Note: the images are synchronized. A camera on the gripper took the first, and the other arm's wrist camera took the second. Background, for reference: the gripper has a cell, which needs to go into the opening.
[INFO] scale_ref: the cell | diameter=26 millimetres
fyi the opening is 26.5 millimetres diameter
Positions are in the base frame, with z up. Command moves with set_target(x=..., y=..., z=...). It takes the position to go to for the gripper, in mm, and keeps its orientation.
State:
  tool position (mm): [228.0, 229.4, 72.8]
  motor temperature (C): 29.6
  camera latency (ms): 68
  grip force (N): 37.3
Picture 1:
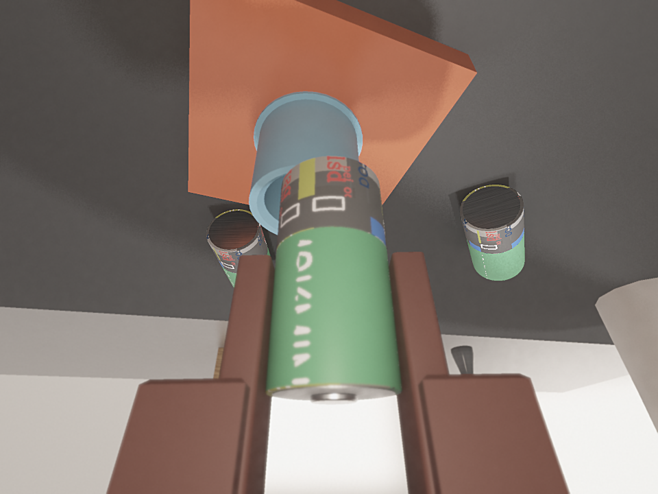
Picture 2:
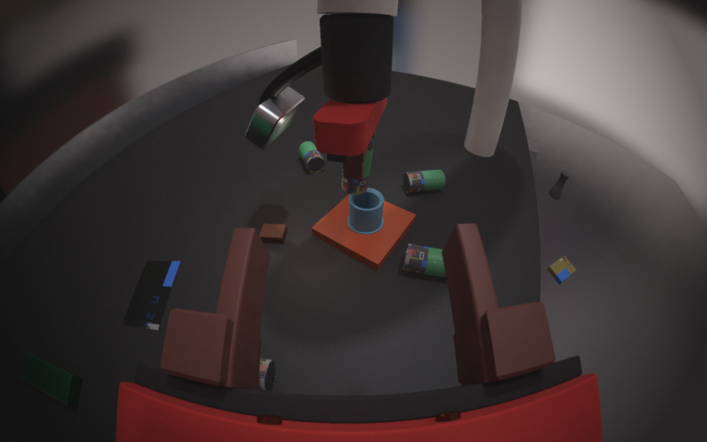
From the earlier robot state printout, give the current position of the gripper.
[228.0, 229.4, 72.8]
